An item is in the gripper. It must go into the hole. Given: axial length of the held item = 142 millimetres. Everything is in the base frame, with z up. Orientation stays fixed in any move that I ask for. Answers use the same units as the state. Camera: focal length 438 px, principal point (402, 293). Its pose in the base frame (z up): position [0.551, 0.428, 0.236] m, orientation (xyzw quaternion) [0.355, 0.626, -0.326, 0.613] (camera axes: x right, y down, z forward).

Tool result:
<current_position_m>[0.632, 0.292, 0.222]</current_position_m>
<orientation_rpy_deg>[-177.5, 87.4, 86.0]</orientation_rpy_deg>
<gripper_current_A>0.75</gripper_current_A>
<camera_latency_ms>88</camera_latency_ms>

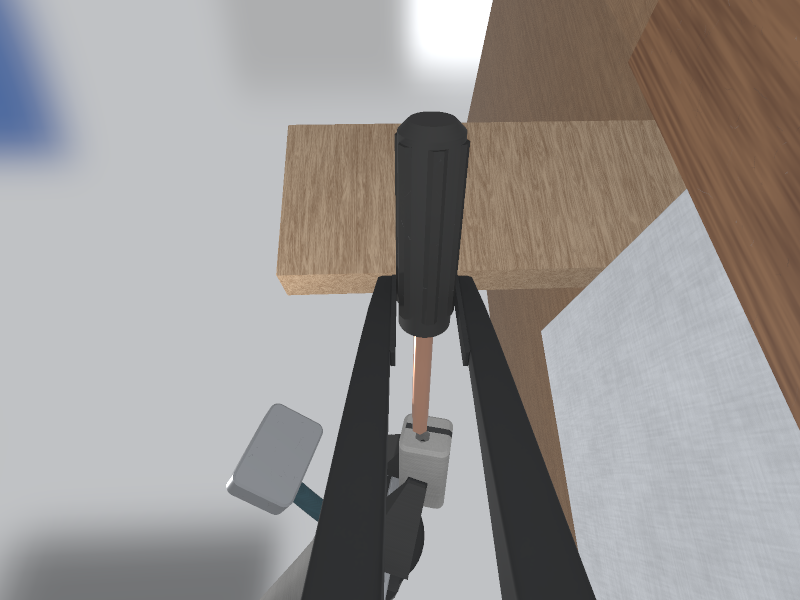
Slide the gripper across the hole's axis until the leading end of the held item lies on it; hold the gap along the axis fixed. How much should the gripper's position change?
[0.000, -0.002, -0.002]
